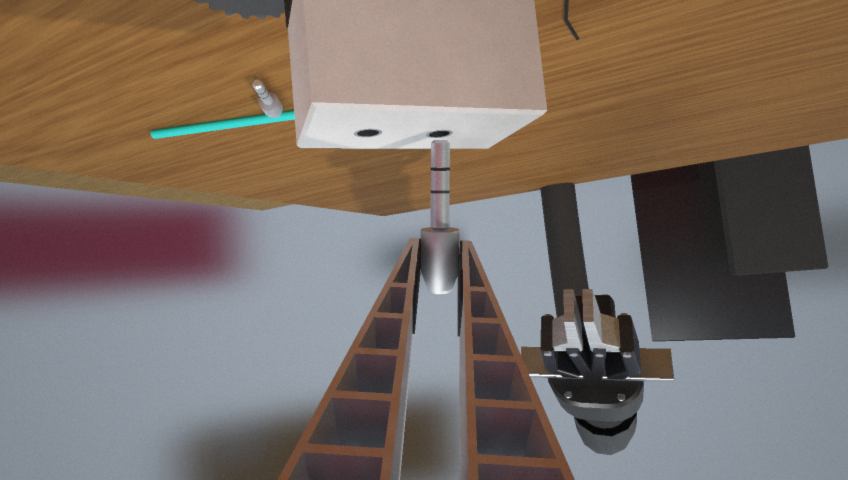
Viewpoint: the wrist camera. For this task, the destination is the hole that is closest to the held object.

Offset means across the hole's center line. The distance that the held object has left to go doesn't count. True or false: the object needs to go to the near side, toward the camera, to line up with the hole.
False

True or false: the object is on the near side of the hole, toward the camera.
True

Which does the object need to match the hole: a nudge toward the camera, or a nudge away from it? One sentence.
It needs a nudge away from the camera.

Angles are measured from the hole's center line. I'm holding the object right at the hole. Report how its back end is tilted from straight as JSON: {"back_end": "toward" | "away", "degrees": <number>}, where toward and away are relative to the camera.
{"back_end": "away", "degrees": 14}

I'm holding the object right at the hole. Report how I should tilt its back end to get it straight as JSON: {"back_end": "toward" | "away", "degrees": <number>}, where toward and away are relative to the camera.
{"back_end": "toward", "degrees": 14}

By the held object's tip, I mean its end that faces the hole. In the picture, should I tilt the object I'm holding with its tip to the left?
Yes
